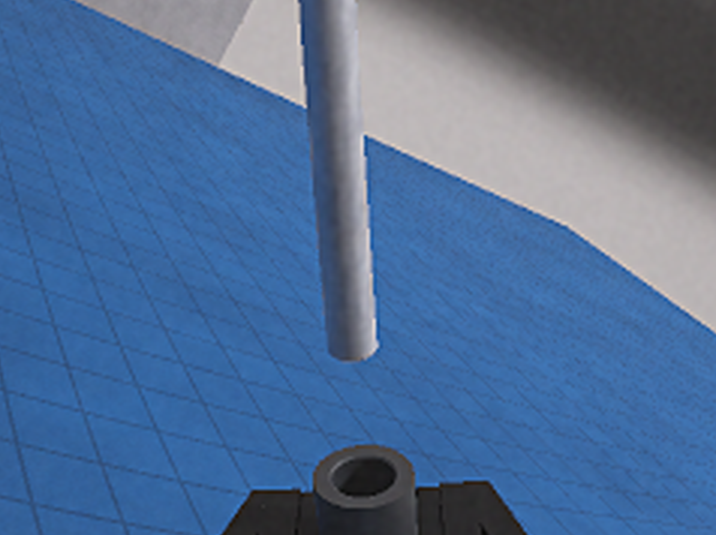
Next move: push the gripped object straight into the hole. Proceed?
Yes. It's lined up and straight, so guide it straight in.
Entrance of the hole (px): x=363, y=475
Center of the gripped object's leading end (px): x=352, y=352
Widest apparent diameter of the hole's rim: 64 px
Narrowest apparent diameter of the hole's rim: 39 px
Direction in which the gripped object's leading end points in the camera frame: [0.04, 0.95, 0.32]
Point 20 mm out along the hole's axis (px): x=344, y=253
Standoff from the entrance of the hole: 12 mm
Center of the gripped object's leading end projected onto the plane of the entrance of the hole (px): x=363, y=475
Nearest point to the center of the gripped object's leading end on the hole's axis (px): x=352, y=352
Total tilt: 0 degrees
